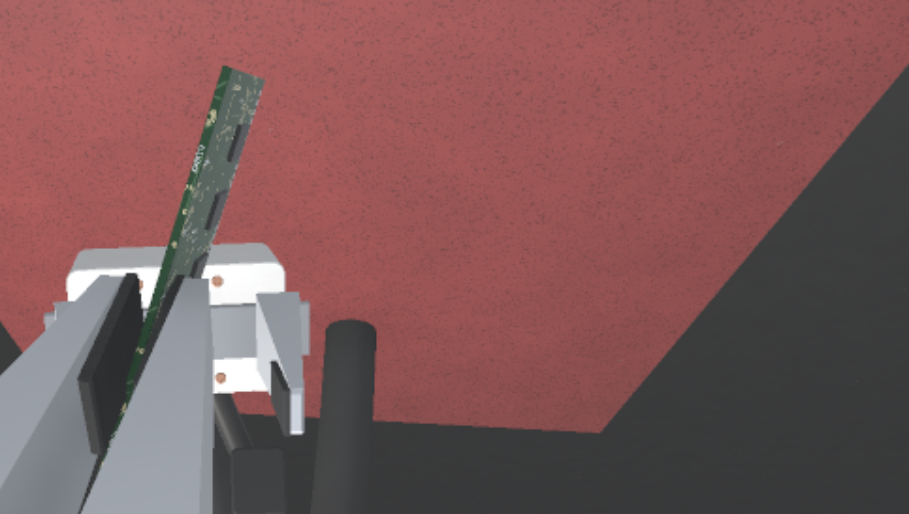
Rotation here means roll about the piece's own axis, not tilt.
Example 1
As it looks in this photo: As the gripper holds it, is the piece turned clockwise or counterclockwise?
Clockwise
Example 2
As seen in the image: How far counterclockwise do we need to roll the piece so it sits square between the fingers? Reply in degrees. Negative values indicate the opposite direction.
18
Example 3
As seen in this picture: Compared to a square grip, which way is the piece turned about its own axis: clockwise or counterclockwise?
Clockwise
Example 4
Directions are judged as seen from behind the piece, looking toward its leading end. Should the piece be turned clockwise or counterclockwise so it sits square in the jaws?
Counterclockwise
